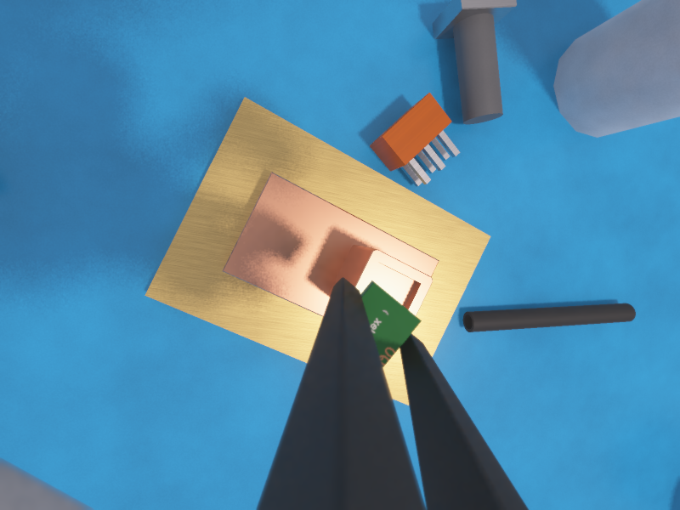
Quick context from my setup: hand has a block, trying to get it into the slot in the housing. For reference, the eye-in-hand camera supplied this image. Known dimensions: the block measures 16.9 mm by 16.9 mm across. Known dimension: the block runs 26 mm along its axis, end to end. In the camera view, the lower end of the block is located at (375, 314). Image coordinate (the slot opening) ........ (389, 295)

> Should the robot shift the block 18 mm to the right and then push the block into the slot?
No. Swing the block's rear end 15° to the right and 7° toward the bottom of the picture, pivoting on its tip. Roll it 13° anticlockwise, as seen from its rear end. Then make that move, and slide it straight in.
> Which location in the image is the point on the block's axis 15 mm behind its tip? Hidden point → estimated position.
(377, 319)
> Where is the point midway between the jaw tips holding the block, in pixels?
(379, 314)
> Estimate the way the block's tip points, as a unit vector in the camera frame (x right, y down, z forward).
[0.07, 0.05, 1.00]
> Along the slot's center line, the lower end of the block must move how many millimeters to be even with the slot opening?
38 mm
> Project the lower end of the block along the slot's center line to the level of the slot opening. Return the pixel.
(350, 294)
